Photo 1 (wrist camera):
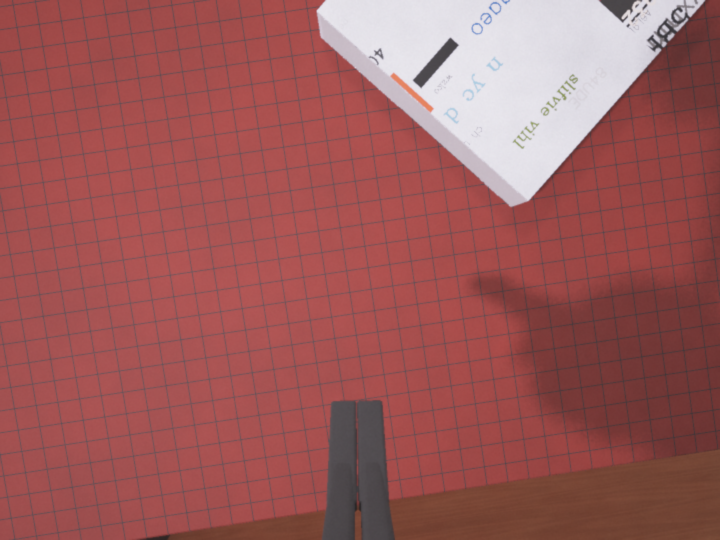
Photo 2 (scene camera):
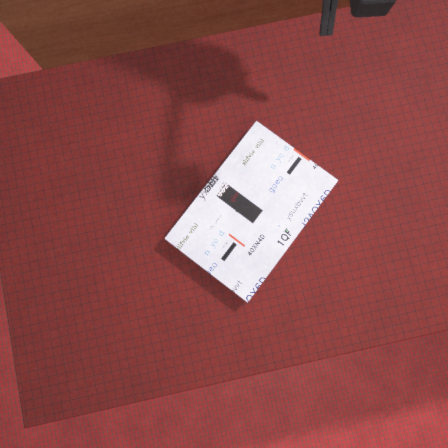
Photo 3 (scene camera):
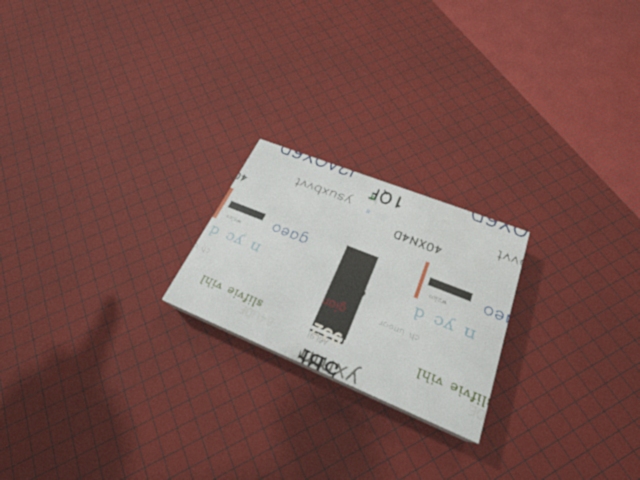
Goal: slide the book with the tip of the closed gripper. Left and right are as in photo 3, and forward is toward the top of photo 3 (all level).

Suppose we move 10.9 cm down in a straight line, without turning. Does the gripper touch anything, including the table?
Yes
